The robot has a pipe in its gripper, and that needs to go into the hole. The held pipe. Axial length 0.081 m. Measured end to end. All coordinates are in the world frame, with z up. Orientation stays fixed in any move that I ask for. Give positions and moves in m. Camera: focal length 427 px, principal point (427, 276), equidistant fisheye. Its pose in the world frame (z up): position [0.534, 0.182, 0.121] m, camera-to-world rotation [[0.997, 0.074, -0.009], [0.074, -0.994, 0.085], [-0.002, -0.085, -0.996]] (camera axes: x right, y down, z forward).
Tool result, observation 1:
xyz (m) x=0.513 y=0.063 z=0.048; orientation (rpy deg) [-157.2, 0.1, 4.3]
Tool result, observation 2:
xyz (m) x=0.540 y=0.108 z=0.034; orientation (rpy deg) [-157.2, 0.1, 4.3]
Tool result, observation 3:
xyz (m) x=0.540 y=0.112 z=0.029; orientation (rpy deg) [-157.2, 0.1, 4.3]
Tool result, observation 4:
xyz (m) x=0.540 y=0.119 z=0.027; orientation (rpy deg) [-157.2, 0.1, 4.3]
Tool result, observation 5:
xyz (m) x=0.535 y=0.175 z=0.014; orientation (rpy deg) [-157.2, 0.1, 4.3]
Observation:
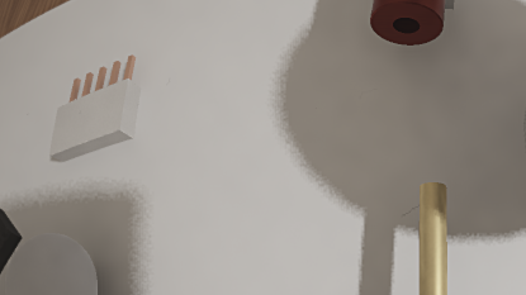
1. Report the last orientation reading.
[-157.2, 0.1, 4.3]
